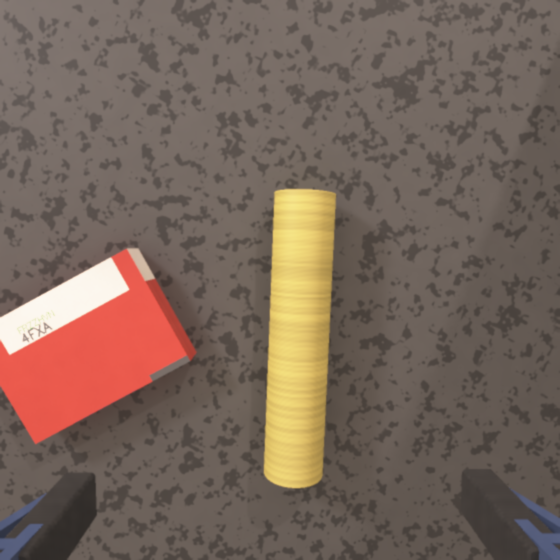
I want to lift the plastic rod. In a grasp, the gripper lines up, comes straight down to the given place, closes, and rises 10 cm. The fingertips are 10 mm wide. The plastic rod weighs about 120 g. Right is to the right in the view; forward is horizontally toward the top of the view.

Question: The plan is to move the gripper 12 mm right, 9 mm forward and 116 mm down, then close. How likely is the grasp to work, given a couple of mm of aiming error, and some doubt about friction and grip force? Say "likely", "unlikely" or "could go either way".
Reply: could go either way

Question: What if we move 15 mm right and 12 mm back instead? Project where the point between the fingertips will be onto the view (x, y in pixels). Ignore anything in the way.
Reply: [335, 535]

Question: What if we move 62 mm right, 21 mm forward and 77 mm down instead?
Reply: [419, 349]

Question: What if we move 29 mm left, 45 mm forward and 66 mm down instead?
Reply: [208, 298]

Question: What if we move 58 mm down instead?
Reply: [278, 411]

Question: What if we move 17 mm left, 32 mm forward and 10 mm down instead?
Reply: [217, 365]

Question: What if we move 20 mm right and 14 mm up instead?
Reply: [365, 526]

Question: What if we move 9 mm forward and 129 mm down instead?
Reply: [278, 349]
